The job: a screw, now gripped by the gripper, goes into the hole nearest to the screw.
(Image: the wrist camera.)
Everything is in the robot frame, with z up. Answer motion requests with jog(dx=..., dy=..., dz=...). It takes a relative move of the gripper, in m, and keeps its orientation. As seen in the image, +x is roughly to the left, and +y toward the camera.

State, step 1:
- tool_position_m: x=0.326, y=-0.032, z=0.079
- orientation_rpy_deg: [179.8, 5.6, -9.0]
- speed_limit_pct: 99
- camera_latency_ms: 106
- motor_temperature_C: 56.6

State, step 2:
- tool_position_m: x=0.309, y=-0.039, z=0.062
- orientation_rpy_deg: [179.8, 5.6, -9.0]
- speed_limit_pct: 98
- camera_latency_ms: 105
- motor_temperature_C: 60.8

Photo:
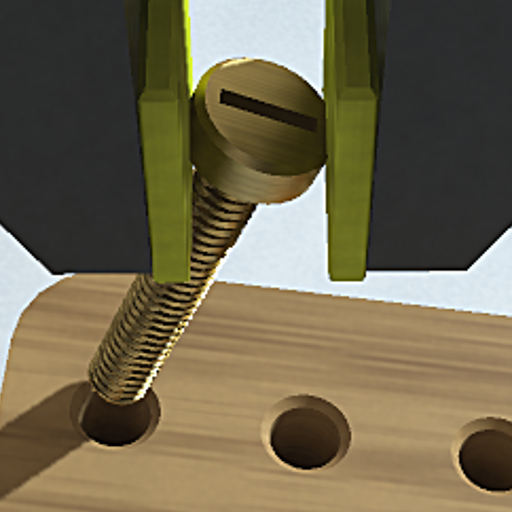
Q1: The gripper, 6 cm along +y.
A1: jog(dx=0.000, dy=0.060, dz=0.000)
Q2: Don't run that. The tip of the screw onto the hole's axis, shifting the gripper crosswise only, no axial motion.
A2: jog(dx=0.000, dy=0.002, dz=0.000)
